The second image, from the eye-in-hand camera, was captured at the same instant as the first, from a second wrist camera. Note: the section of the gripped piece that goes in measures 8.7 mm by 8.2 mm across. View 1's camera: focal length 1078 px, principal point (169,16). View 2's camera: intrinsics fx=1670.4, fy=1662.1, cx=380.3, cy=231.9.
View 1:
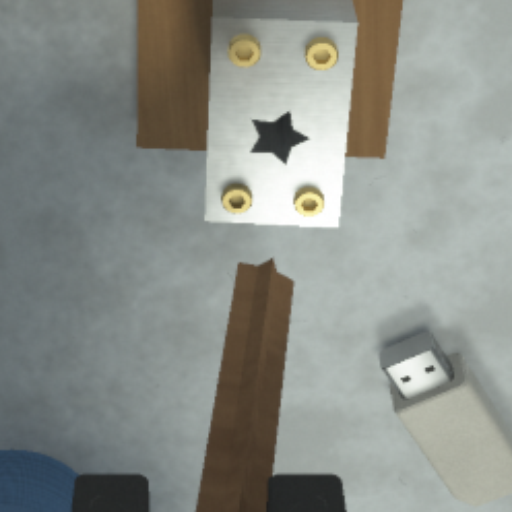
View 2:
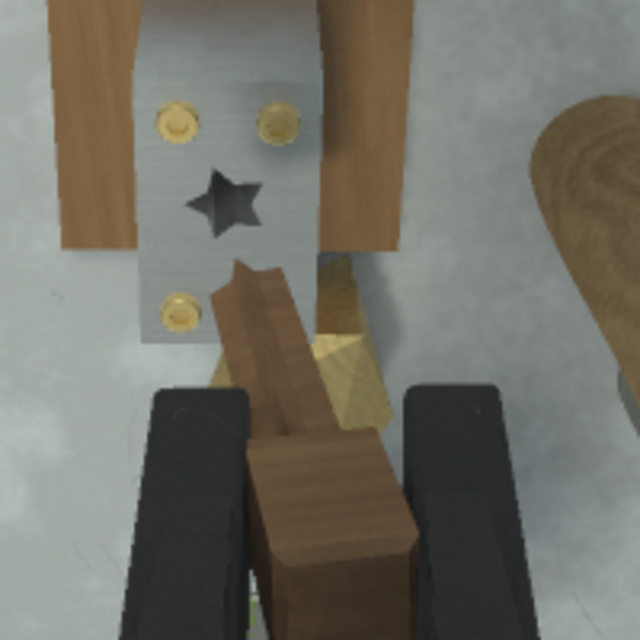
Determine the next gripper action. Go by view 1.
Tilt the gripped piece's back end 7.9° right and 8.7° closer to the camera, pivoting on its leading end. Turn it 2.3° clockwise, as seen from its back end. Move the gripped piece 3 mm right and 6 mm closer to the camera. Then push it straight in.
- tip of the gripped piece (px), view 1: (263,277)
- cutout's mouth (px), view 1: (277,137)
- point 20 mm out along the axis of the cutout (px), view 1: (282,204)
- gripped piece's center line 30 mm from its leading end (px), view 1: (237,456)
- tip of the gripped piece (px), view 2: (249,291)
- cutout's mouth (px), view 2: (227,204)
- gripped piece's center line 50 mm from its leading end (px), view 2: (322,525)
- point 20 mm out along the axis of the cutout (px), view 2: (225,288)
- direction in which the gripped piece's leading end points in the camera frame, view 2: [-0.19, -0.36, 0.91]
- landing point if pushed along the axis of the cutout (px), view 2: (249,163)
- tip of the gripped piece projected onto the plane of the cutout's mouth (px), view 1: (259,167)
